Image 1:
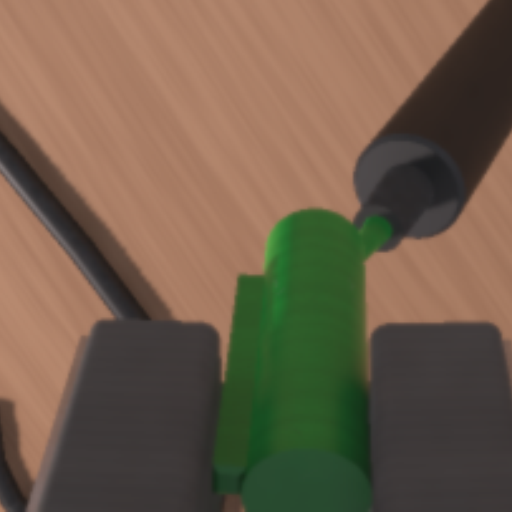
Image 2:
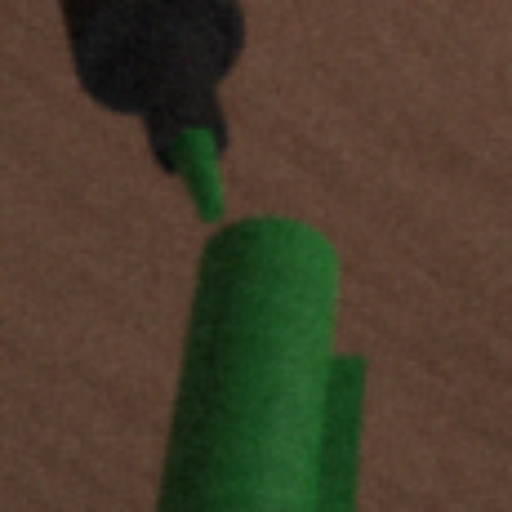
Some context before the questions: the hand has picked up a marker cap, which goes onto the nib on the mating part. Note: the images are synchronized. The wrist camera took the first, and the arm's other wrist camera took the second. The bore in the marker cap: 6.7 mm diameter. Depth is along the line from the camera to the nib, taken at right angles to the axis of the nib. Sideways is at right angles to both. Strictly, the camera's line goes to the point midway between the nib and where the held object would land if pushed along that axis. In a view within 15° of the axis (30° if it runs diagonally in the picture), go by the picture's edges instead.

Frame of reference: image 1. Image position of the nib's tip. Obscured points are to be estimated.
(356, 258)

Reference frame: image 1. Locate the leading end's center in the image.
(315, 249)

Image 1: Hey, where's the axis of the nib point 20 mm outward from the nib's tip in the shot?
(279, 360)

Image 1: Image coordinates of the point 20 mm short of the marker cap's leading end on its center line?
(311, 363)

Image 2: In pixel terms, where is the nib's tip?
(212, 213)

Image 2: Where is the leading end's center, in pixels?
(269, 264)

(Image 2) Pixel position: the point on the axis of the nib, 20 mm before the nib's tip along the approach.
(287, 459)

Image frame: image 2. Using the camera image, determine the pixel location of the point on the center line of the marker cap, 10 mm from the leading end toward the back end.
(252, 391)

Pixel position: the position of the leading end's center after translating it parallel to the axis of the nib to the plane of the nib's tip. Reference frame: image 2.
(256, 225)

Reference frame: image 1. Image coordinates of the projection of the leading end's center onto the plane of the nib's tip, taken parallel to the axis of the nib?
(328, 233)

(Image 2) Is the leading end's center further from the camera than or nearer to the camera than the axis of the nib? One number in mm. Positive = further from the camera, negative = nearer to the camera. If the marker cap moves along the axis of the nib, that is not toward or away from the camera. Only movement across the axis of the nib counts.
2.8

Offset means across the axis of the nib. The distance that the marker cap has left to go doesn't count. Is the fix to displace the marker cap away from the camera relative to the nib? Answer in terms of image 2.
No

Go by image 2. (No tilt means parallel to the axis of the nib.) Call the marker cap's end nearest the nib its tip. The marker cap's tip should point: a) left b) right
a

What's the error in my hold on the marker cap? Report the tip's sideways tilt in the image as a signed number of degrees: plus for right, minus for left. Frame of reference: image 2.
20°

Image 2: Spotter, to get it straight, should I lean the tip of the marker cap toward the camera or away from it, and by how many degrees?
Toward the camera, 4°

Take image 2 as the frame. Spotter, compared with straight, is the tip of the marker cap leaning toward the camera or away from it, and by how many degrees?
Away from the camera, 4°

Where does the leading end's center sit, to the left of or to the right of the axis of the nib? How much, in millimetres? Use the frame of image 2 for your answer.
right, 2.6 mm
